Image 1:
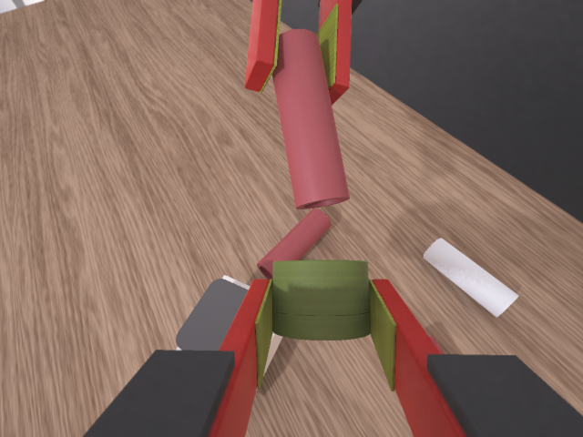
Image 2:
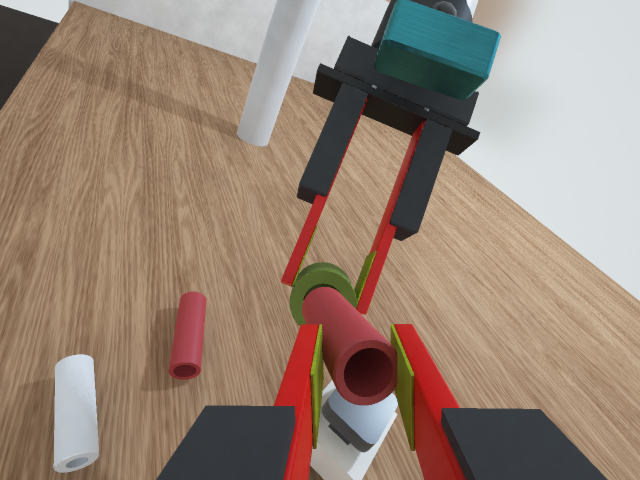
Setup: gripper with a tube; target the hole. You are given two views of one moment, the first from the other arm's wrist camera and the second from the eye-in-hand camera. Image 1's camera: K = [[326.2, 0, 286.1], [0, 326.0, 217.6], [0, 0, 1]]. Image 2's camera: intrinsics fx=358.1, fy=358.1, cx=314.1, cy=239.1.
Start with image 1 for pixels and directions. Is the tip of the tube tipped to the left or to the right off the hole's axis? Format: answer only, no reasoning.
right
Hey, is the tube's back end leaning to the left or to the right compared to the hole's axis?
left
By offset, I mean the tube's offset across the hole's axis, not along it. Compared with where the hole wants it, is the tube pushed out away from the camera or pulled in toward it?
Pulled in
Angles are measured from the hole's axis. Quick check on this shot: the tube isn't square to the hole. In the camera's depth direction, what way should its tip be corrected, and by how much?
Toward the camera, 5°
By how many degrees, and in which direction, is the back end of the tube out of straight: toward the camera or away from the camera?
5°, toward the camera
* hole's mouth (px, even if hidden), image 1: (319, 261)
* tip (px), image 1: (322, 203)
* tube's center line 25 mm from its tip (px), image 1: (310, 137)
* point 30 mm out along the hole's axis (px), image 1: (318, 181)
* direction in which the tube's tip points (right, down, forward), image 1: [0.17, 0.98, -0.10]
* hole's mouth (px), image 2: (323, 303)
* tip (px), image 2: (323, 308)
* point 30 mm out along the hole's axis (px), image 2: (324, 323)
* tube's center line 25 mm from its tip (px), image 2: (337, 327)
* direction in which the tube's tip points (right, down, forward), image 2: [-0.17, -0.10, 0.98]
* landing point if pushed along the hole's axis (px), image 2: (323, 296)
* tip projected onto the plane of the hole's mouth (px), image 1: (323, 261)
